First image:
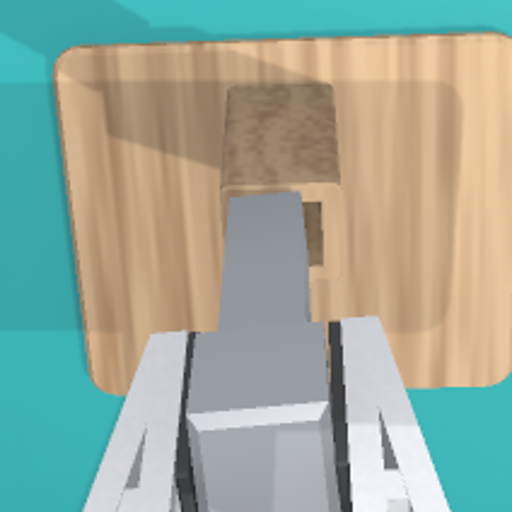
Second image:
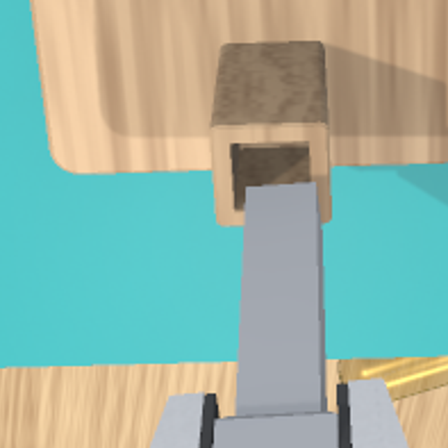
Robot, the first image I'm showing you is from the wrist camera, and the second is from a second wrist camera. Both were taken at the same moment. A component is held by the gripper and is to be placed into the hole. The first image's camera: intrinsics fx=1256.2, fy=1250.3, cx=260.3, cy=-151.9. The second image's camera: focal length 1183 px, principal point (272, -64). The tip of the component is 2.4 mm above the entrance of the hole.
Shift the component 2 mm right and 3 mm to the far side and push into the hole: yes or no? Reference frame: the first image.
No. Tilt the component's tail end 12° to the far side, pivoting on its tip. Twist it 4° clockwise, as seen from its tail end. Then make that move, and push it straight in.
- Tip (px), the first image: (268, 227)
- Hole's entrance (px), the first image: (282, 235)
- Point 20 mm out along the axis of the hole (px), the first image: (282, 353)
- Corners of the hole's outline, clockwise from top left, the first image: (240, 204), (320, 202), (323, 266), (244, 268)
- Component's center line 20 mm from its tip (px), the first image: (267, 312)
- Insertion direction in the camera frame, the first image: [0.01, -0.36, 0.93]
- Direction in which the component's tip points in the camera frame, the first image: [0.01, -0.16, 0.99]
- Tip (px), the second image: (284, 209)
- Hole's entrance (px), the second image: (271, 177)
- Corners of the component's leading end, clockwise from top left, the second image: (245, 187), (316, 182), (322, 231), (254, 235)
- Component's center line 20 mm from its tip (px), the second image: (283, 342)
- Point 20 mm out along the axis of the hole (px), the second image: (268, 276)
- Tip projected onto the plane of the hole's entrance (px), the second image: (284, 198)
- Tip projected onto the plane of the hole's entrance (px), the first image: (268, 214)
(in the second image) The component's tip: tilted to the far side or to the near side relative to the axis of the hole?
Near side
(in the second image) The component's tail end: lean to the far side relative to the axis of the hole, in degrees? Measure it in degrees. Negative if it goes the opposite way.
12
